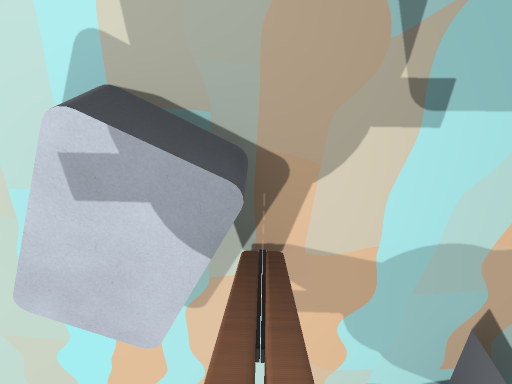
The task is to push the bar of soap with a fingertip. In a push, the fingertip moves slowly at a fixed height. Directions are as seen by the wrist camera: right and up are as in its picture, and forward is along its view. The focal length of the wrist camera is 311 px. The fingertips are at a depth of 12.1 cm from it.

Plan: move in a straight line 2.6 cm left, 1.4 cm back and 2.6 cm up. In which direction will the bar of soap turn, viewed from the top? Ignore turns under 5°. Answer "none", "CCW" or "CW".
CCW
